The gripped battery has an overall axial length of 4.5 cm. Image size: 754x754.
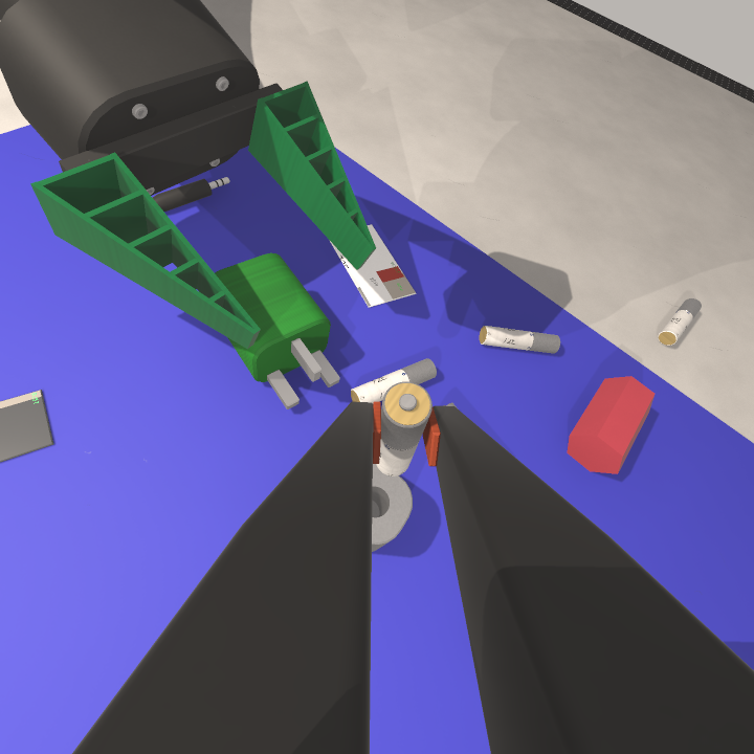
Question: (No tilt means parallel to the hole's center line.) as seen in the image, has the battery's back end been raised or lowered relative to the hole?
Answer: it's been lowered.
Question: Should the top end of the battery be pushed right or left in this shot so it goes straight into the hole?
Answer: Right.
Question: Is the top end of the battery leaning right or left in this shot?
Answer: Left.
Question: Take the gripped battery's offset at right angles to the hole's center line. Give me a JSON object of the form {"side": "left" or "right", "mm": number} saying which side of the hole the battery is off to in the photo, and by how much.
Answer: {"side": "left", "mm": 2}
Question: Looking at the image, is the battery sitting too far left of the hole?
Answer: Yes
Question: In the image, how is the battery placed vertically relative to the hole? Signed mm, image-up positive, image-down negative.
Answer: +4 mm
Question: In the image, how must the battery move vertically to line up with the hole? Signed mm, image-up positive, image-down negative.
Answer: -4 mm
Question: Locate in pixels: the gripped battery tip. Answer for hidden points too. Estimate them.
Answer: [392, 459]
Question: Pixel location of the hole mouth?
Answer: [374, 501]
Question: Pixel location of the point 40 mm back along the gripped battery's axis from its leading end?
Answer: [405, 410]
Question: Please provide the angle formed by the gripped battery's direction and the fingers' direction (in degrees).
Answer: 47°
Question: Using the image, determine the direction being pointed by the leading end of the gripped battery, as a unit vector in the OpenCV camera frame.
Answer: [-0.04, 0.44, 0.90]
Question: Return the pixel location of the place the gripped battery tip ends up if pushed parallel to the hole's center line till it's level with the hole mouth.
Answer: [370, 489]
